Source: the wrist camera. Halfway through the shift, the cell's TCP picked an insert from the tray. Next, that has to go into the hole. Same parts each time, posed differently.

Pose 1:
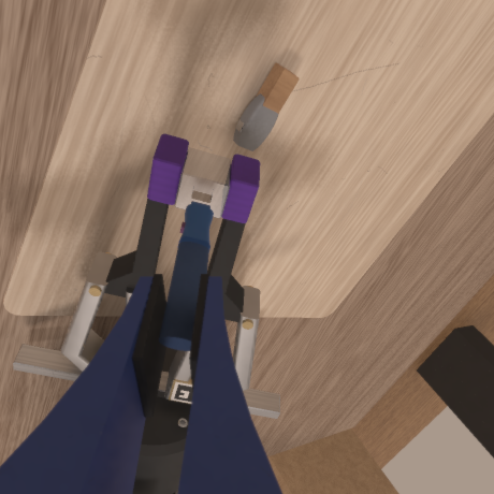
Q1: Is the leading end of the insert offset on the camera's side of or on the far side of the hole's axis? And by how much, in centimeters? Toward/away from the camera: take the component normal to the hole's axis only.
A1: 0.0 cm
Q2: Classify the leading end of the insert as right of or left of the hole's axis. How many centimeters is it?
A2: 0.0 cm
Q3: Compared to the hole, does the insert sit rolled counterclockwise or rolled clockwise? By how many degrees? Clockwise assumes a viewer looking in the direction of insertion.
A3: 0 degrees
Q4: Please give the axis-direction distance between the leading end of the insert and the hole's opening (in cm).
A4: 0.7

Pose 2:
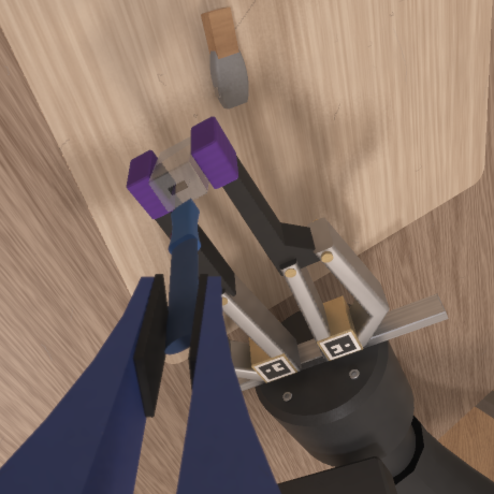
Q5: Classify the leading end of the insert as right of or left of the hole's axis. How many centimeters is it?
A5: 0.3 cm right
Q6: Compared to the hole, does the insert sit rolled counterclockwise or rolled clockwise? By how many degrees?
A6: 5 degrees counterclockwise
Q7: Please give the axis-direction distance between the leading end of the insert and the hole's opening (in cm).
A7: 1.1

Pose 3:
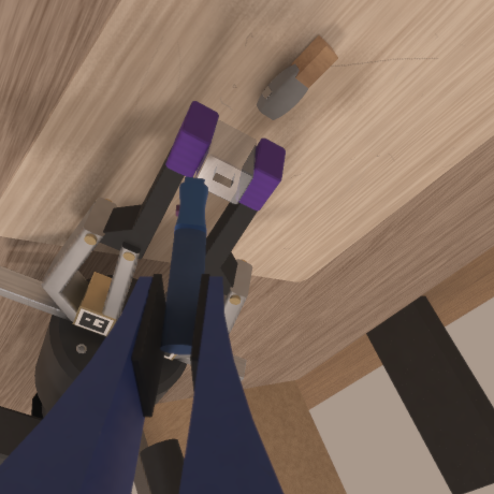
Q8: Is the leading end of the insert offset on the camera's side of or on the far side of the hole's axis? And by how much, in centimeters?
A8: 0.2 cm to the camera's side
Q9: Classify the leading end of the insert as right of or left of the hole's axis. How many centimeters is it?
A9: 0.8 cm left
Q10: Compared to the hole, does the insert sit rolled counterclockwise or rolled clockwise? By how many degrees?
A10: 19 degrees counterclockwise
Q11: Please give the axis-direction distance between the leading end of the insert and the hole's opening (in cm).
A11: 0.7

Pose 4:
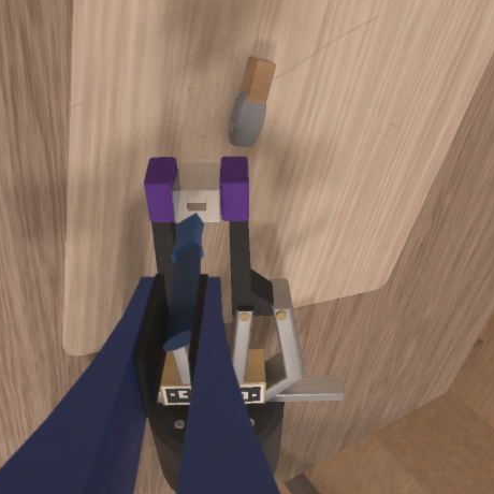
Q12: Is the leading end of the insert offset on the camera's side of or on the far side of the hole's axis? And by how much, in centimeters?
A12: 0.0 cm
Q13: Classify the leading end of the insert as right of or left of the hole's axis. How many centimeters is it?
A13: 0.1 cm left
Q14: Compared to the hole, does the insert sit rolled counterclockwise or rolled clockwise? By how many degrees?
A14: 29 degrees counterclockwise
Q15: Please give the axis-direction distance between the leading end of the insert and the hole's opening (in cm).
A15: 1.1

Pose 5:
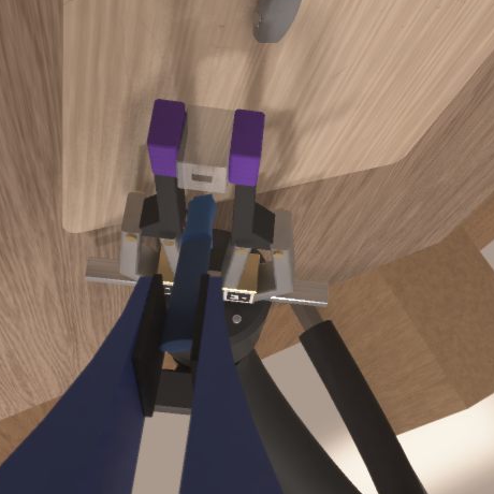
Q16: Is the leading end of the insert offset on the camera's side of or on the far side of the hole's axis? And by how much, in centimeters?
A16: 0.0 cm
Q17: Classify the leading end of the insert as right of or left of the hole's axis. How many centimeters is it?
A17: 0.2 cm right
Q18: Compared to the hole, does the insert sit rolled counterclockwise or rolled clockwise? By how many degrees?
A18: 17 degrees counterclockwise
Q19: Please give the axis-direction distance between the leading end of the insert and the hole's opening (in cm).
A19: 0.7

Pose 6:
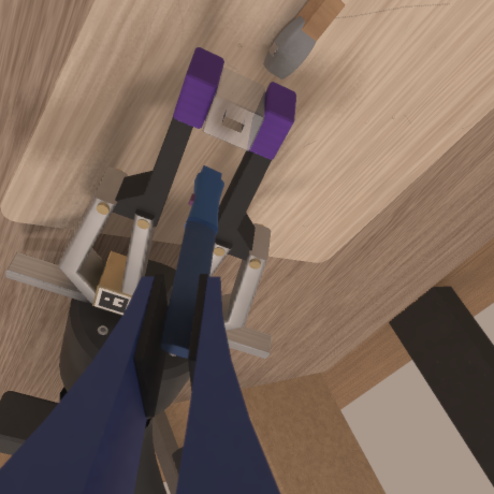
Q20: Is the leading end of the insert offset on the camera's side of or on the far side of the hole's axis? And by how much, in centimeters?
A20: 0.9 cm to the far side
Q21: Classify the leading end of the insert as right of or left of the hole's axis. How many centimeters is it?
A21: 0.4 cm left
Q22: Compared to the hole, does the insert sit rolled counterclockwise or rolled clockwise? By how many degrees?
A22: 4 degrees clockwise
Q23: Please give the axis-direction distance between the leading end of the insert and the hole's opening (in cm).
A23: 1.2

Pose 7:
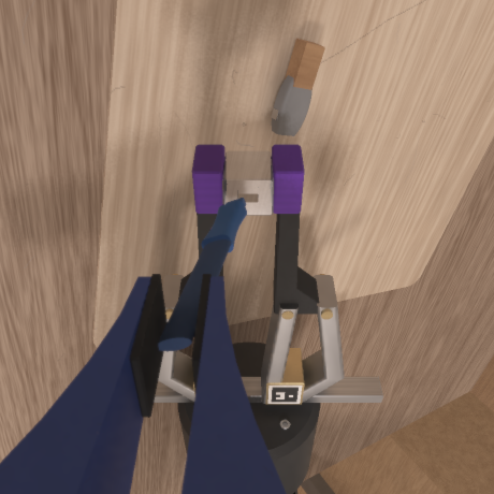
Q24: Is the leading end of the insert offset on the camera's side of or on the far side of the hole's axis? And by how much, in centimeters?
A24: 0.0 cm
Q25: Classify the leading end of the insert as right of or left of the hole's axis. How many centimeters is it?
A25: 0.3 cm left
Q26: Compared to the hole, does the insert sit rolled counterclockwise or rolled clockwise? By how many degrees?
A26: 22 degrees counterclockwise
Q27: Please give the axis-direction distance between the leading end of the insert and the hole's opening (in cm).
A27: 0.3

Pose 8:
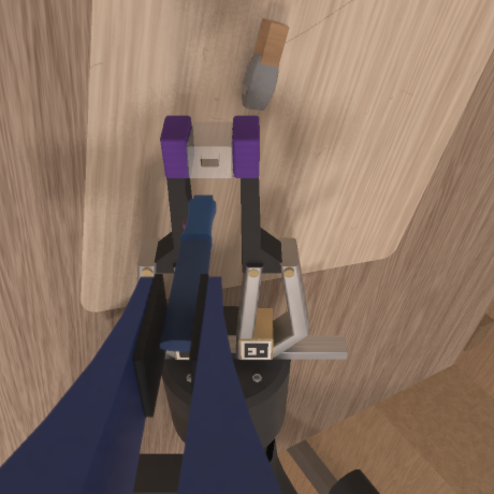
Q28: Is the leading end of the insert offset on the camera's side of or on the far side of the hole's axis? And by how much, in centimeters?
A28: 0.0 cm
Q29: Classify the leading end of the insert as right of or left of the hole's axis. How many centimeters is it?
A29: 0.0 cm
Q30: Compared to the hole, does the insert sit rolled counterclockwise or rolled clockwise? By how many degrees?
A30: 0 degrees
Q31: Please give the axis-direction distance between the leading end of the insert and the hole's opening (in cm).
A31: 2.7
